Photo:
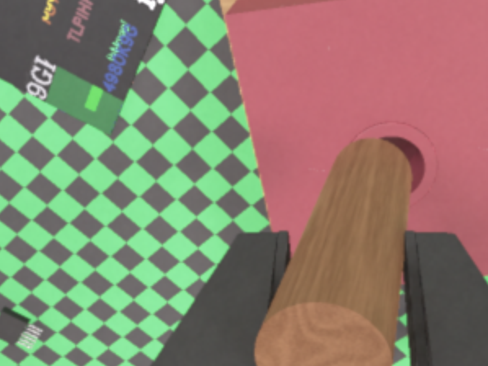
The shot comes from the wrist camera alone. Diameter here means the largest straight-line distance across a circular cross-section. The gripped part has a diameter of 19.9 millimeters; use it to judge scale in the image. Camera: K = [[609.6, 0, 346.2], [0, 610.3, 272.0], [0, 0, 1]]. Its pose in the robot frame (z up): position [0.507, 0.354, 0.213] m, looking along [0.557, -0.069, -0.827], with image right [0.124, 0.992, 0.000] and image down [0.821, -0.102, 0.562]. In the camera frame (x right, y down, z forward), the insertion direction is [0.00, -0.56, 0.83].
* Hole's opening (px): x=390, y=169
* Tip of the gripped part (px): x=371, y=177
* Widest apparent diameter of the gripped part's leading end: 80 px
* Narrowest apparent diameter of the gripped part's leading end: 76 px
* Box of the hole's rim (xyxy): [355, 136, 425, 200]
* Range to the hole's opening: 19.4 cm
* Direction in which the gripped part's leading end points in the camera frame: [0.13, -0.49, 0.86]
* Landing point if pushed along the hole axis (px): x=367, y=122

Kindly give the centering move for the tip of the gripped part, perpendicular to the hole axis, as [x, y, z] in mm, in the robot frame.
[16.1, 5.6, 0.0]

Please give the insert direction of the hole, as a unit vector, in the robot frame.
[0.00, 0.00, -1.00]

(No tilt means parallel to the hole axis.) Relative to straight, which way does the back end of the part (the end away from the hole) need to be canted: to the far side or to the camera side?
Far side

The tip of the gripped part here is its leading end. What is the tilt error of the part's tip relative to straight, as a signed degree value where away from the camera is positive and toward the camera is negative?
+5°

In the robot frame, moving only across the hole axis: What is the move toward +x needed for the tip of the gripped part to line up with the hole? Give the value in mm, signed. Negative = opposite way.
+16.1

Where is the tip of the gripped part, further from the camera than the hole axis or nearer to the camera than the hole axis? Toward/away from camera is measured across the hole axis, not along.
Nearer

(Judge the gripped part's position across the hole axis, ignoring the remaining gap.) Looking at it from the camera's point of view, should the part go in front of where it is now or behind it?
behind

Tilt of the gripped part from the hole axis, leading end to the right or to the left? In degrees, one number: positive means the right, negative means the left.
+7
